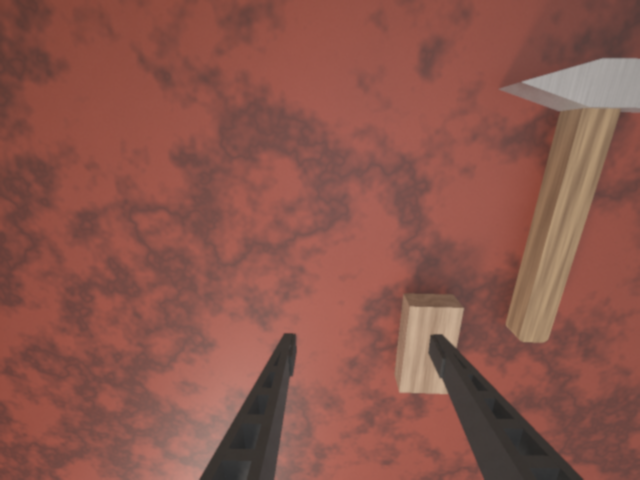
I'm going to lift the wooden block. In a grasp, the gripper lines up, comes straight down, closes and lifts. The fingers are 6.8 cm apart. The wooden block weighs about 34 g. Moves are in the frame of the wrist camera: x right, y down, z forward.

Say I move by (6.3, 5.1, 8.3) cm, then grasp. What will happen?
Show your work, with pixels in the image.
Open fingertips: (383, 369) and (469, 370)
Their height above the table: 1.2 cm
Way in: clear.
The fingers overlap it by 0.7 cm from their tips.
Width at the pads: 3.7 cm
Once gripped, the pads press on it head-on.
Weight: about 34 g
Center of mass: (425, 344), 2.2 cm horizontally from the middle of where it's gripped
The pads can hold that.
Answer: It's held firmly, and lifts cleanly.

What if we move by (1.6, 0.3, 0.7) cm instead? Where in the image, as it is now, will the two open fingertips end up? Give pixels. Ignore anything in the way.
(327, 343) and (455, 344)

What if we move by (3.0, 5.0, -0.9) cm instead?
(355, 450) and (498, 453)

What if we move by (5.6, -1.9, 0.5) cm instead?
(401, 304) and (531, 304)

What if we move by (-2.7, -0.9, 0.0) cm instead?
(244, 324) and (375, 325)

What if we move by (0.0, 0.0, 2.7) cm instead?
(300, 327) and (412, 328)

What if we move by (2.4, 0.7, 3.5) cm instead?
(338, 333) and (446, 334)

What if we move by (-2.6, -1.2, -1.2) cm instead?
(241, 326) and (383, 327)
